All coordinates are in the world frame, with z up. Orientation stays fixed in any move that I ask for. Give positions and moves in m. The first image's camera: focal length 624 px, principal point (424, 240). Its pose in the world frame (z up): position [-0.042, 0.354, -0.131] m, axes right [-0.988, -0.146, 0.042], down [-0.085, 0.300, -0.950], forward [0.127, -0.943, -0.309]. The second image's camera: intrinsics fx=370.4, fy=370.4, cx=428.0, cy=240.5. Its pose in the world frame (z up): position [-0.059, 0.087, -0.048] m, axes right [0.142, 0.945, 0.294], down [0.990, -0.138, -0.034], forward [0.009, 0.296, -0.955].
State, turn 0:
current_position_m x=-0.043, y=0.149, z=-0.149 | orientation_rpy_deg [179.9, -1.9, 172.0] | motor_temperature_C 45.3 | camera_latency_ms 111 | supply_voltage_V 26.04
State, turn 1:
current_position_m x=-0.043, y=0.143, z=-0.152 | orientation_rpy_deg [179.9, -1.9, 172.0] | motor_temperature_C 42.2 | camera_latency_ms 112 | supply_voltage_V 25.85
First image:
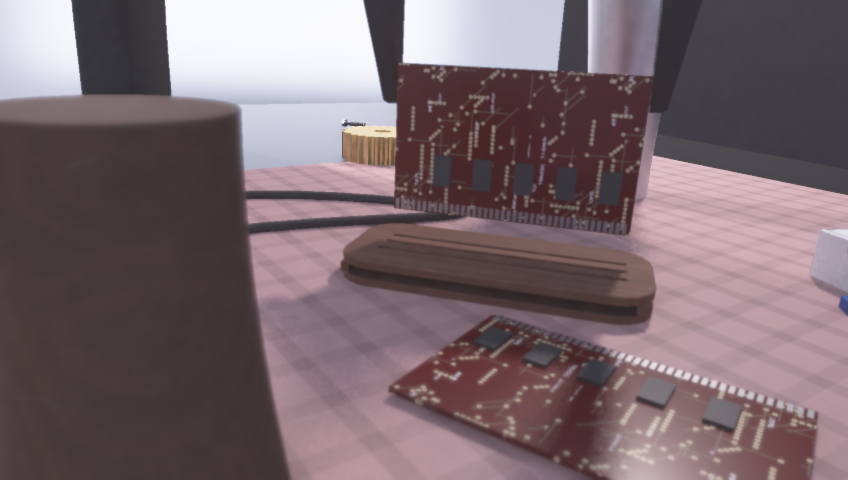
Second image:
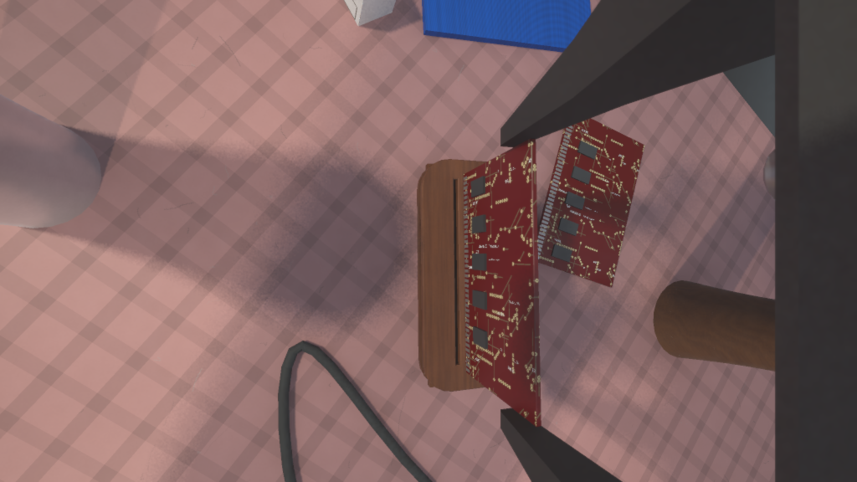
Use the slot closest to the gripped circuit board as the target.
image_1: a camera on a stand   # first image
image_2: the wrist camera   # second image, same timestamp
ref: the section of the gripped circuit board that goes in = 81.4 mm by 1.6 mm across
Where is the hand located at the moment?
x=-0.043, y=0.143, z=-0.152

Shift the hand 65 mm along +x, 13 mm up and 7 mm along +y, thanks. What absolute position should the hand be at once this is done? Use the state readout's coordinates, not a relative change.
x=0.022, y=0.150, z=-0.139

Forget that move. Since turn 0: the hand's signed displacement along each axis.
x=0.000, y=-0.006, z=-0.003

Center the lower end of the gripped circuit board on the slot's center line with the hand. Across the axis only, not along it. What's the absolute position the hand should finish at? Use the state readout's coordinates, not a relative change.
x=-0.043, y=0.143, z=-0.152

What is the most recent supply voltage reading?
25.85 V
